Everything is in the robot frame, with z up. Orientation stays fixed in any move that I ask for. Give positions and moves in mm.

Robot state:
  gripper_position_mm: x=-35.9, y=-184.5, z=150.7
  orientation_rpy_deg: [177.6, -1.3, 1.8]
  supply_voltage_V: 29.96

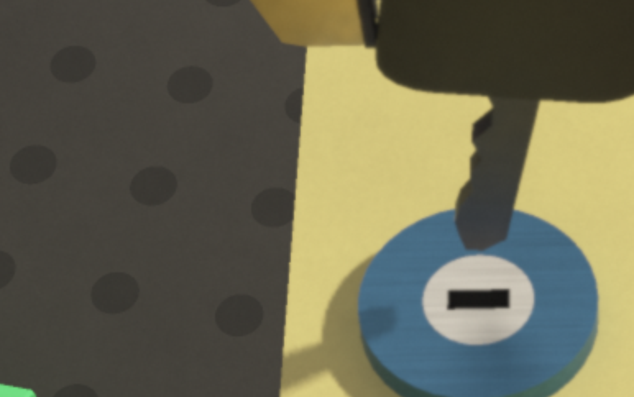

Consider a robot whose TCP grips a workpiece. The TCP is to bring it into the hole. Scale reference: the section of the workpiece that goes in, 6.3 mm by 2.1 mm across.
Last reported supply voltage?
29.96 V
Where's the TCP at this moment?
x=-35.9, y=-184.5, z=150.7
